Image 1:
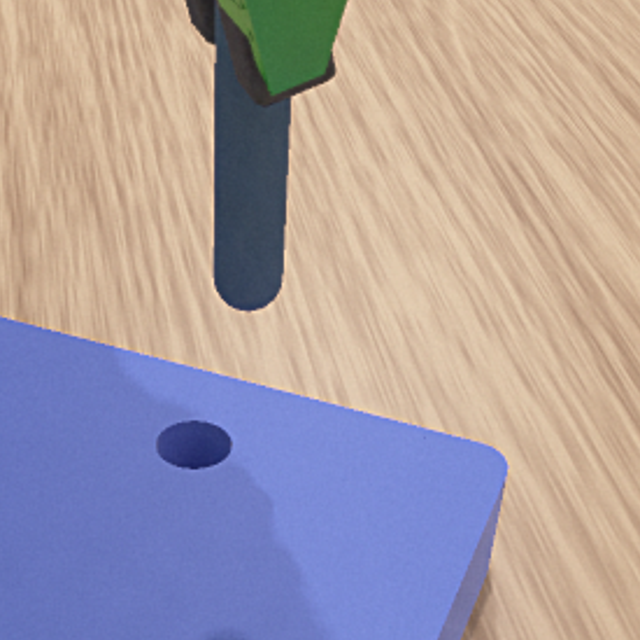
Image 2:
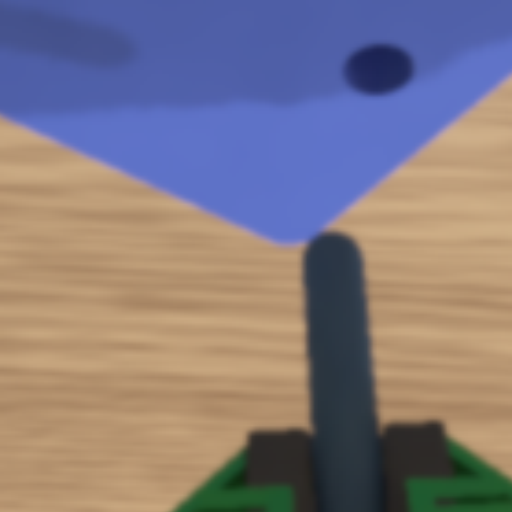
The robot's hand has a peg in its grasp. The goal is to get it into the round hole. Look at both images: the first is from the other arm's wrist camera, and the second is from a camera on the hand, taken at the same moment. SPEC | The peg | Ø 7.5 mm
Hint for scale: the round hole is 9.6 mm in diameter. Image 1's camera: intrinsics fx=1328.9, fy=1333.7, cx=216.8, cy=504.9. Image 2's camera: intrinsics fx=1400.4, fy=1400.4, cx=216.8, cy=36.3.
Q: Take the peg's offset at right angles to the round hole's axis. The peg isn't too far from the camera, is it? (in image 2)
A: Yes, it is.
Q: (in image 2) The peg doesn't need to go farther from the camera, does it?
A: No, it doesn't.
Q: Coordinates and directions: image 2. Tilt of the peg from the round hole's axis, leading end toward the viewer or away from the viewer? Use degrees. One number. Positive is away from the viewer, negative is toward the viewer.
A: 0
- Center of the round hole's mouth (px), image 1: (194, 444)
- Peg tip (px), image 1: (247, 305)
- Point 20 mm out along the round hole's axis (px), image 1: (193, 307)
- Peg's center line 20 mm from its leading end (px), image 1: (252, 132)
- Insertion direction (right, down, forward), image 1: [-0.01, 0.75, 0.66]
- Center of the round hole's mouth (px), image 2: (378, 70)
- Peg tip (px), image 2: (331, 237)
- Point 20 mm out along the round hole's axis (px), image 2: (392, 185)
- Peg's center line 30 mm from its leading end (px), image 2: (347, 460)
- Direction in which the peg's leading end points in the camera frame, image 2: [0.00, -0.69, 0.73]
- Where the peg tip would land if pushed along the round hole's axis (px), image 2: (320, 94)
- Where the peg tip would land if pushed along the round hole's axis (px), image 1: (242, 477)
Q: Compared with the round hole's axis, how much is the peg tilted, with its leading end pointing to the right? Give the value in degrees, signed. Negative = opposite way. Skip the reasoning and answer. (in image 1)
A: 0
